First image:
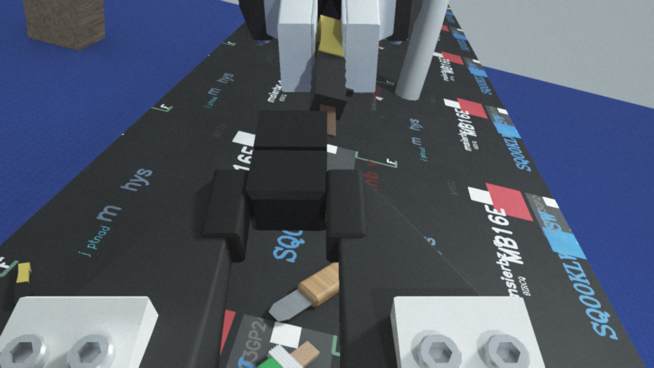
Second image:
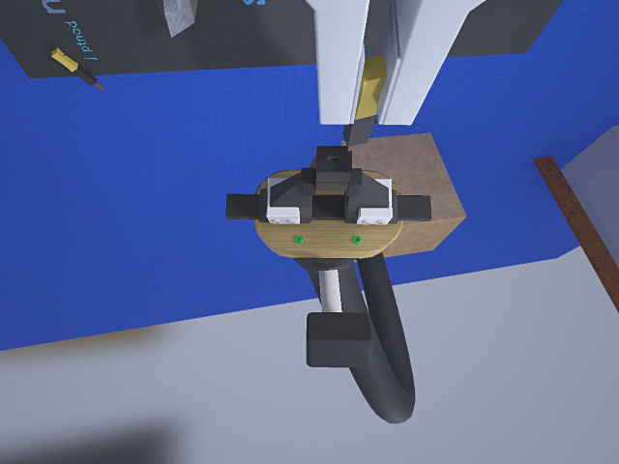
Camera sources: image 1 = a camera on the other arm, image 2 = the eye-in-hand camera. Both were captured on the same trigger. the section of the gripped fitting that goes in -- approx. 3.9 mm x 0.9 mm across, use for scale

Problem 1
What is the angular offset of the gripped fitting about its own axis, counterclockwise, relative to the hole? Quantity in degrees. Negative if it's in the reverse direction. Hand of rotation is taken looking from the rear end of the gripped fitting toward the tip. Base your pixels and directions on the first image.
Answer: 16

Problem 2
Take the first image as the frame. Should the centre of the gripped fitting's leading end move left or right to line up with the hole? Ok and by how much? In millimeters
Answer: left, 7.2 mm

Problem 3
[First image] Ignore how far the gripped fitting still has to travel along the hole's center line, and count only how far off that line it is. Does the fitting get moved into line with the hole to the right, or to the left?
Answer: left

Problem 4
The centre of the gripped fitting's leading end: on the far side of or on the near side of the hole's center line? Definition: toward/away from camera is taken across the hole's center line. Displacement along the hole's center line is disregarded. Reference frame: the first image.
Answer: far side

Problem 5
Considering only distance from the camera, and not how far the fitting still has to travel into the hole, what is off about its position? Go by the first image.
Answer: It is too far from the camera

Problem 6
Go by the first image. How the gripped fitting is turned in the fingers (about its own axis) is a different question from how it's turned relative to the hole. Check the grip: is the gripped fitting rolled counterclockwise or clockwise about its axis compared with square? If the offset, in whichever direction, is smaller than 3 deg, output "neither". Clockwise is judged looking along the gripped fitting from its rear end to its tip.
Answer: counterclockwise
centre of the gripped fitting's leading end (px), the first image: (326, 135)
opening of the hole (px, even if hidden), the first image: (294, 130)
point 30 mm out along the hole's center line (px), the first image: (301, 56)
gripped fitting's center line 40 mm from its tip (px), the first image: (328, 43)
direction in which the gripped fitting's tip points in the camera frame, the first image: [-0.01, 0.73, -0.68]
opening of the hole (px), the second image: (334, 158)
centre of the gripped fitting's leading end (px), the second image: (352, 149)
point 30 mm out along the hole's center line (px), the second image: (340, 120)
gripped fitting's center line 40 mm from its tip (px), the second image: (367, 88)
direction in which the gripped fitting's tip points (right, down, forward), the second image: [0.00, 0.19, 0.98]
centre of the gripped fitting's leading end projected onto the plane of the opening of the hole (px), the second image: (351, 151)
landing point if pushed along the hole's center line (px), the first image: (326, 141)
